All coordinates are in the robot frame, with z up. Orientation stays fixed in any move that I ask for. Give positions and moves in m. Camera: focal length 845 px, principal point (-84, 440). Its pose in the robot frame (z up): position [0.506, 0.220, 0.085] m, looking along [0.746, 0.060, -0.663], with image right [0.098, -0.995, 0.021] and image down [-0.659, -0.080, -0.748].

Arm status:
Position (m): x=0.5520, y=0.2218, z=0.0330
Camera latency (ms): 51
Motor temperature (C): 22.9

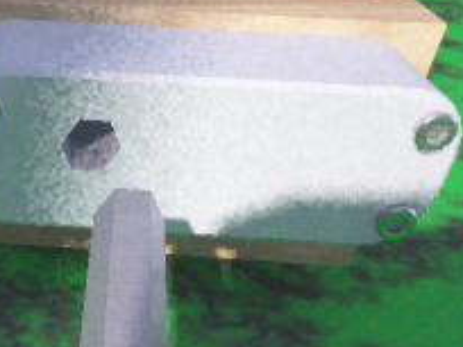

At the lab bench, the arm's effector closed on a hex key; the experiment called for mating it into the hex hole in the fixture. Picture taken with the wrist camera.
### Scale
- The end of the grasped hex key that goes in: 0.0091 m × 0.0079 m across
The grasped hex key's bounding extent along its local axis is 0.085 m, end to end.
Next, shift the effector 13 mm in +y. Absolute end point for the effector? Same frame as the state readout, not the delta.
x=0.5520, y=0.2348, z=0.0330
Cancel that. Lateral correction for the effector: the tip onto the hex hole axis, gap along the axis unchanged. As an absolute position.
x=0.5520, y=0.2249, z=0.0309
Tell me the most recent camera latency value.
51 ms
